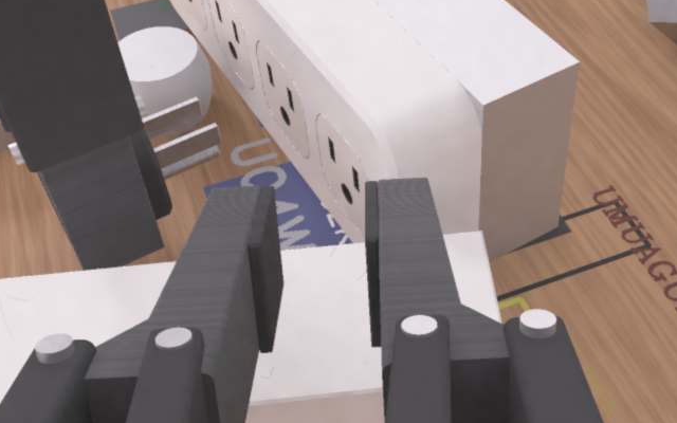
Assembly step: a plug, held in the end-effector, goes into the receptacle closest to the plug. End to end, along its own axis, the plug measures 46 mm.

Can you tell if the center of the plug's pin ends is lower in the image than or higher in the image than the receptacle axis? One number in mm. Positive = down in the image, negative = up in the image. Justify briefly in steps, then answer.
Tip at (213, 132), receptacle at (282, 100)
Gap along the axis ≈ 21.6 mm
Pushed straight in, it lands at (283, 104)
Its miss has a component of 3.2 px down in the image
Scale that way ≈ 3.54 px/mm
Offset = 3.2 / 3.54 = 0.9 mm
Answer: 0.9
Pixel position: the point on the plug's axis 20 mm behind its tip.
(145, 161)
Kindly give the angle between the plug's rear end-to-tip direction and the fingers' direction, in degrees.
91
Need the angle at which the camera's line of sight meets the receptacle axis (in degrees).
75
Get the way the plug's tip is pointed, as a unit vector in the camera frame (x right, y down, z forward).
[0.85, -0.41, 0.33]
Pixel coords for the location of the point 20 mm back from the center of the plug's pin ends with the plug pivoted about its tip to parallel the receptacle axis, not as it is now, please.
(145, 161)
